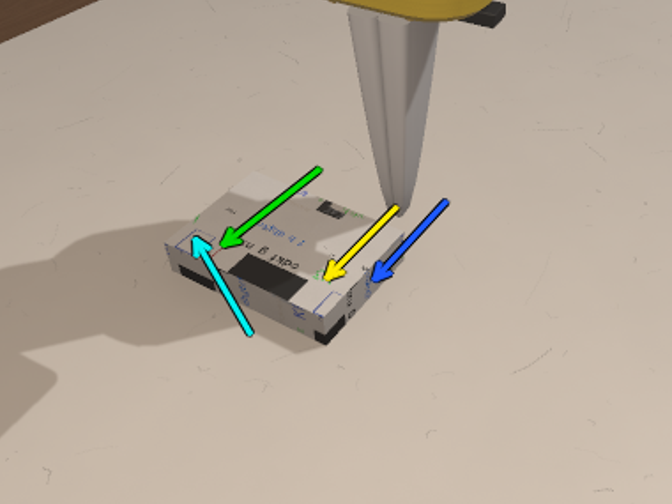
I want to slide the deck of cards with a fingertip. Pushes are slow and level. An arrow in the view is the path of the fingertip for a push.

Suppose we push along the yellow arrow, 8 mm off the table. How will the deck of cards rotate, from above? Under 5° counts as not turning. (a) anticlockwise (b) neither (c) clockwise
c
